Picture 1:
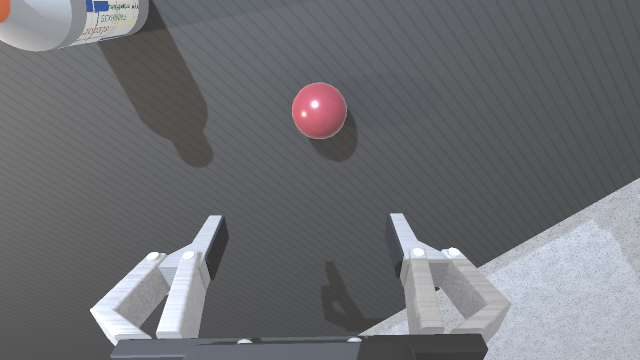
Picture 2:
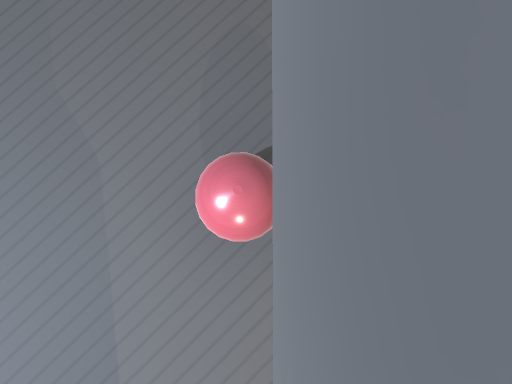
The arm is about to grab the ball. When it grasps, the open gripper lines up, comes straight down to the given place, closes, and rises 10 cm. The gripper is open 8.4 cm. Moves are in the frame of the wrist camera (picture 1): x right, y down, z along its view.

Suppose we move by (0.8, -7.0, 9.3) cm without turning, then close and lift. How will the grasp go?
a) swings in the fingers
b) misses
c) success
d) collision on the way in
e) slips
c

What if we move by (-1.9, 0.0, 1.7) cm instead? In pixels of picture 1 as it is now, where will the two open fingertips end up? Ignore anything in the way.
(204, 222) and (347, 220)

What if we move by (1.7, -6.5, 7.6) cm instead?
(279, 129) and (386, 128)

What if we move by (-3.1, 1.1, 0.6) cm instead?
(172, 245) and (326, 243)

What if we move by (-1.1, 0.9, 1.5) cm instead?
(216, 238) and (361, 236)
